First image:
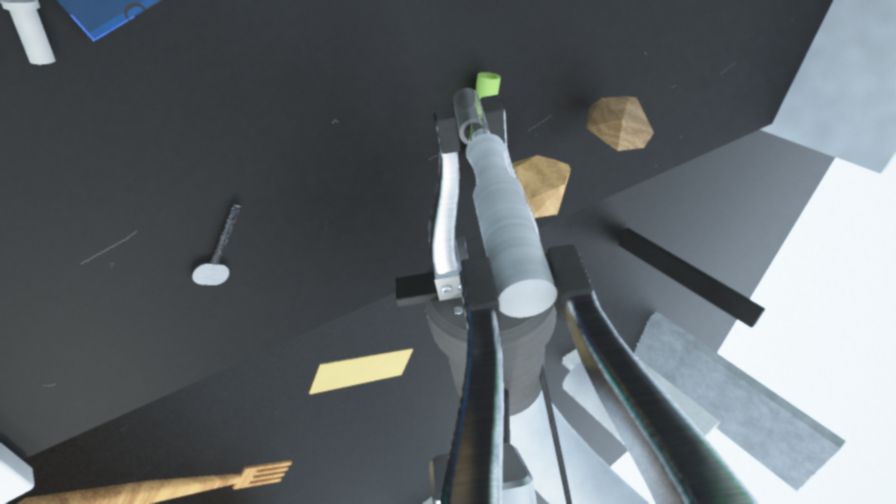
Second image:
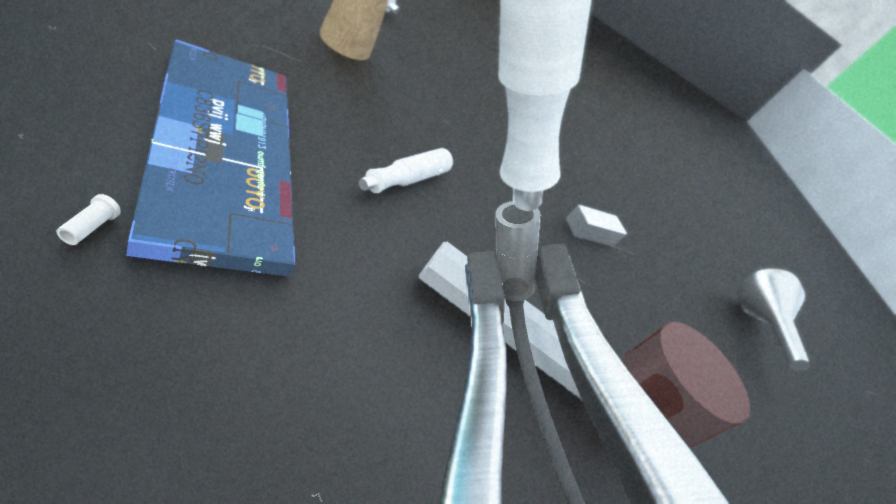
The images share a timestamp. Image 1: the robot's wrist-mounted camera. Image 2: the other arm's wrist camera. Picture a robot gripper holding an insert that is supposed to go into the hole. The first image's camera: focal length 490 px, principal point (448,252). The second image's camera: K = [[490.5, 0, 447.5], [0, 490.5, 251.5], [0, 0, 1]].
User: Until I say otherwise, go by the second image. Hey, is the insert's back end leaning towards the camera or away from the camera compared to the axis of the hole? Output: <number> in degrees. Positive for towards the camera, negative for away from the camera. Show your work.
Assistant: Tip at (527,201)
30 mm back along its center line: (538,73)
If it were straight, that would be at (533,68)
The difference has a component of 4.6 px towards the camera
At about 2.29 px/mm, that's 4.6 / 2.29 = 2.0 mm
Its back end leans asin(2.0 / 30) = 4° that way, so its tip points away from the camera
Answer: 4
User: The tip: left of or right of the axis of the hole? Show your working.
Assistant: Tip at (527,201), hole at (517,214)
Gap along the axis ≈ 3.3 mm
Pushed straight in, it lands at (526,213)
Its miss has a component of 8.6 px right
Scale that way ≈ 4.46 px/mm
Offset = 8.6 / 4.46 = 1.9 mm
Answer: Right
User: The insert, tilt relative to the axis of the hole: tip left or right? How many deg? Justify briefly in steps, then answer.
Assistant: Tip at (527,201)
30 mm back along its center line: (538,73)
If it were straight, that would be at (533,68)
The difference has a component of 5.0 px right
At about 5.66 px/mm, that's 5.0 / 5.66 = 0.9 mm
Its back end leans asin(0.9 / 30) = 2° that way, so its tip points left
Answer: Left, 2 deg
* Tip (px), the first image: (481,136)
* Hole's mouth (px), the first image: (474,132)
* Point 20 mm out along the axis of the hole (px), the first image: (482,163)
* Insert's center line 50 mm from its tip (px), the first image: (511,242)
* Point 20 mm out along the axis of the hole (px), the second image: (520,135)
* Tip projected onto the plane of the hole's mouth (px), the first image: (479,131)
